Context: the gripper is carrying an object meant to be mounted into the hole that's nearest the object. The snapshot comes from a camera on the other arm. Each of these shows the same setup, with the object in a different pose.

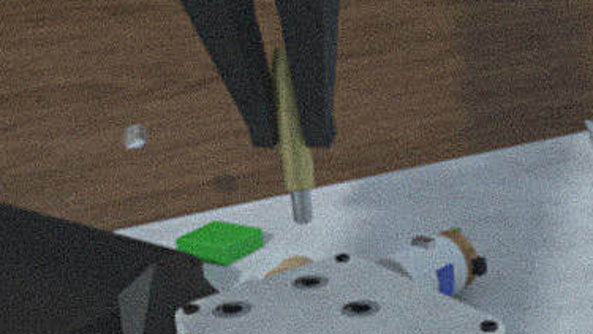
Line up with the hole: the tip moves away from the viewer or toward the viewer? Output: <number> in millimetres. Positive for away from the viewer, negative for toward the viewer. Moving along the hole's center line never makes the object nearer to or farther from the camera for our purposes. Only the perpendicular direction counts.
0.1

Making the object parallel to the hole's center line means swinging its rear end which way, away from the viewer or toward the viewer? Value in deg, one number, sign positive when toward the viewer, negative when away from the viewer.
0
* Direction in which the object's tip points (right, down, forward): [0.05, 0.93, 0.37]

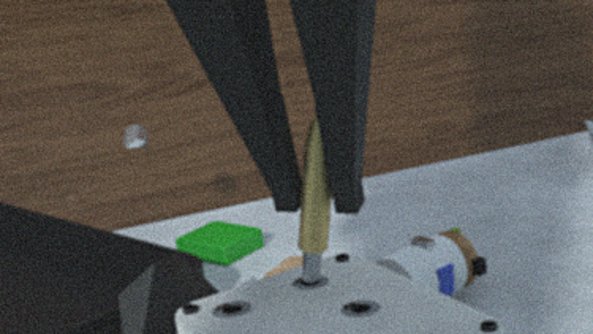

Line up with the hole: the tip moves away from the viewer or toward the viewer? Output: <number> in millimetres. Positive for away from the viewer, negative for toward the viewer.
-0.1

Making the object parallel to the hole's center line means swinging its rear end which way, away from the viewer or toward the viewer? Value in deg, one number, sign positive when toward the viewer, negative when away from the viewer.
-5
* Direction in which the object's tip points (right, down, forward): [-0.12, 0.90, 0.41]

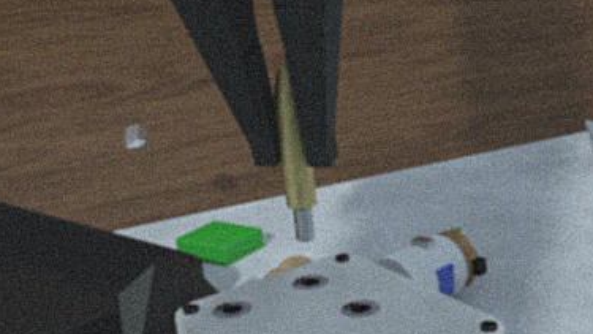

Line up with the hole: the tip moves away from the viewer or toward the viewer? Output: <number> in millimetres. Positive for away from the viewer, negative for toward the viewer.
0.0

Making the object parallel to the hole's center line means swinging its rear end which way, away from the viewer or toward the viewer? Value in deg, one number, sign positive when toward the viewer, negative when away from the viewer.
0
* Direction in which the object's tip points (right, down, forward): [0.05, 0.93, 0.36]

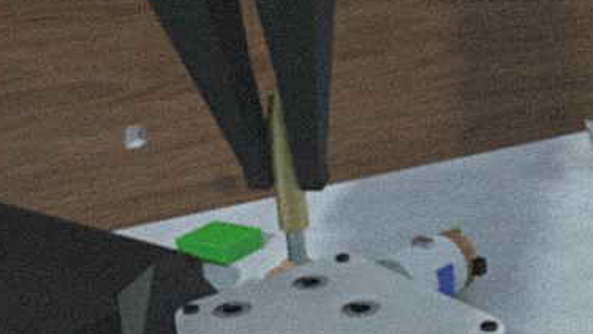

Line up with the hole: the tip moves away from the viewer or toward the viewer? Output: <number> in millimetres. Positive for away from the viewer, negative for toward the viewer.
-1.4

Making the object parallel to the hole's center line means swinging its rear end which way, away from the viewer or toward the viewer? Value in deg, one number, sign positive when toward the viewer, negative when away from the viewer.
0
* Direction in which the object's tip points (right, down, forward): [0.05, 0.93, 0.36]

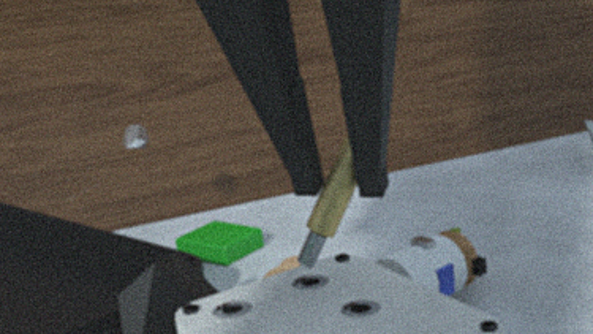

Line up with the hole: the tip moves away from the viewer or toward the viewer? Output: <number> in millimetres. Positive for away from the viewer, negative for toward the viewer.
5.4

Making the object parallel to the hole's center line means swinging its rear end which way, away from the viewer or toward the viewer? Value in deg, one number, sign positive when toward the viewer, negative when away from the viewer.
6
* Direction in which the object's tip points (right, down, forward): [-0.42, 0.90, 0.15]
